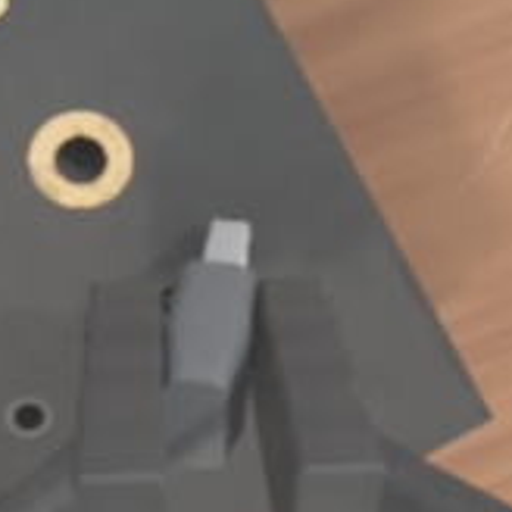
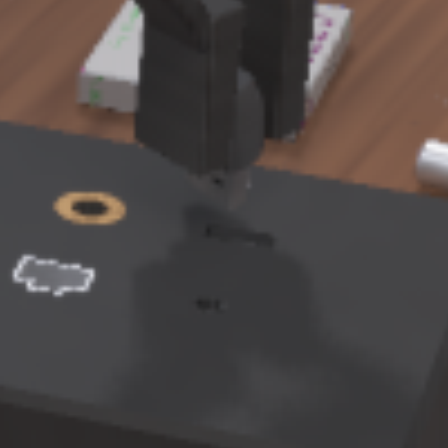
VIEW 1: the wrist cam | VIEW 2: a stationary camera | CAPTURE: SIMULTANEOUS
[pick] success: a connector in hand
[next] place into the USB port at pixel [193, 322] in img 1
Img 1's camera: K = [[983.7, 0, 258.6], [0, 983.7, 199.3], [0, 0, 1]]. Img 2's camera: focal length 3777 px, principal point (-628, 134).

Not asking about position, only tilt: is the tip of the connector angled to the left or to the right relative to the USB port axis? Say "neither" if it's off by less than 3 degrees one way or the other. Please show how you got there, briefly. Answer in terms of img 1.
Tip at (229, 259)
20 mm back along its center line: (208, 362)
If it were straight, that would be at (254, 338)
The difference has a component of 51.1 px to the left
At about 9.09 px/mm, that's 51.1 / 9.09 = 5.6 mm
Its back end leans asin(5.6 / 20) = 16° that way, so its tip points to the right
So: Right

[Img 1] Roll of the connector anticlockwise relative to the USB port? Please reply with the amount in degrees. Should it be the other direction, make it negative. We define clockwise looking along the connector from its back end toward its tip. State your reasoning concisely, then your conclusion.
Across its tip, its midline runs from (211, 258) to (246, 261)
Matched to the USB port, that would run from (214, 265) to (244, 253)
So it's rolled about 31° clockwise
So: -31

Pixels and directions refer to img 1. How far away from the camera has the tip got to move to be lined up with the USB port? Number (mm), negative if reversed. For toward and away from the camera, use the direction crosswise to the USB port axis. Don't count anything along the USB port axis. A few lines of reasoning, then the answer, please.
Img 1: tip at (229, 259), USB port at (193, 322)
Img 2: tip at (214, 189), USB port at (240, 235)
Let g be the gap along the axis, d the offset away from img 1's camera, and s the offset to the right in img 1
s ≈ 6.7 mm
In img 1 it looks -6.7 mm out along the axis: 0.5 g + 0.87 d - 0.04 s = -6.7
In img 2 it looks 7.8 mm out along the axis: 0.88 g - 0.21 d + 0.43 s = 7.8
Solving: g = 3.4 mm, d = -9.3 mm
So: 9.3

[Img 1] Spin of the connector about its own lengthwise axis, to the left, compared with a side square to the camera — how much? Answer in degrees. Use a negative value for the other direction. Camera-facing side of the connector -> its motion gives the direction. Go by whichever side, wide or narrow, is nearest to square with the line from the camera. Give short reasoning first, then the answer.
Across its tip, its midline runs from (211, 258) to (246, 261)
Square to the camera, that would run from (212, 256) to (246, 263)
So it's rolled about 8° to the left
So: 8

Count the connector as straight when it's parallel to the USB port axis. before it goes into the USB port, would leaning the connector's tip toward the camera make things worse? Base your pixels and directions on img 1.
yes

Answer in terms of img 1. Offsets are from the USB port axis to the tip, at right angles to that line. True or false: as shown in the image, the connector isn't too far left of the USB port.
True

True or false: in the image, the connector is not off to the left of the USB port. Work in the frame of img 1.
True
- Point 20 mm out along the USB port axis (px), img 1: (211, 406)
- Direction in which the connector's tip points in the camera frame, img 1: [0.09, -0.52, 0.85]
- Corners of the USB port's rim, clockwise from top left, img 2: (209, 223), (277, 235), (272, 248), (203, 235)
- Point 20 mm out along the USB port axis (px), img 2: (250, 137)
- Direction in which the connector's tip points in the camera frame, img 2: [0.13, 0.71, 0.69]
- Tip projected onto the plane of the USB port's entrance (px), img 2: (212, 205)
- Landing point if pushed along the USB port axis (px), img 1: (225, 248)

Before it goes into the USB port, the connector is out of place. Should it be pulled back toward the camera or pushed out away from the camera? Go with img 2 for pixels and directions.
Pulled back

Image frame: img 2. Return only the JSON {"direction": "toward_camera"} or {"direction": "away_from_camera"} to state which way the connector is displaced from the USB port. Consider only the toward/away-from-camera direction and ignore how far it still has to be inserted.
{"direction": "away_from_camera"}
